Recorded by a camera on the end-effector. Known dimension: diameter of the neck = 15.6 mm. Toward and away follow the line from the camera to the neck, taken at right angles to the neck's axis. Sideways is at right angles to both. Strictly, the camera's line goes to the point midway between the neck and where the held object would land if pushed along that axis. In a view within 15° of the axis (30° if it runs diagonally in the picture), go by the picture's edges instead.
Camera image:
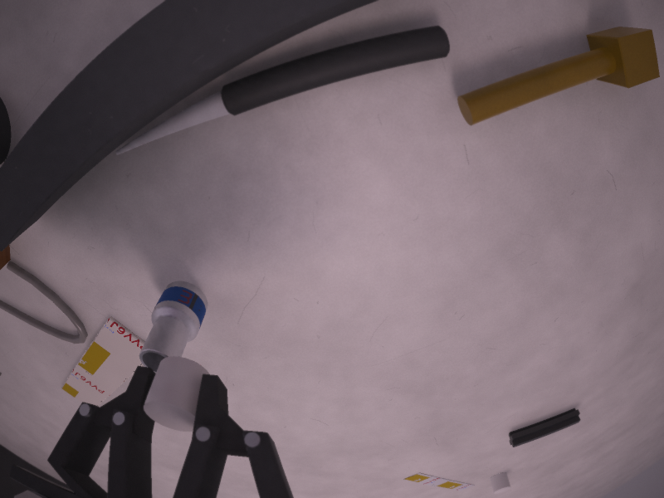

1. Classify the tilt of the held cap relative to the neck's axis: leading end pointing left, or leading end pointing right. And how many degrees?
Left, 0.6°
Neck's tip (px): (157, 363)
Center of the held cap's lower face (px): (185, 373)
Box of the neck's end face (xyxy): [138, 349, 176, 376]
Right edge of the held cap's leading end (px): (210, 383)
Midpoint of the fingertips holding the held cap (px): (181, 378)
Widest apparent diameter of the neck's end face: 41 px
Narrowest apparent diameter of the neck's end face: 21 px
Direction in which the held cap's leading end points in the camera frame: [-0.02, -0.55, 0.84]
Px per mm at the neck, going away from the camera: 1.4
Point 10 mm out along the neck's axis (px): (149, 384)
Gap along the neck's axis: 2.5 mm
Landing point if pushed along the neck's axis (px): (187, 368)
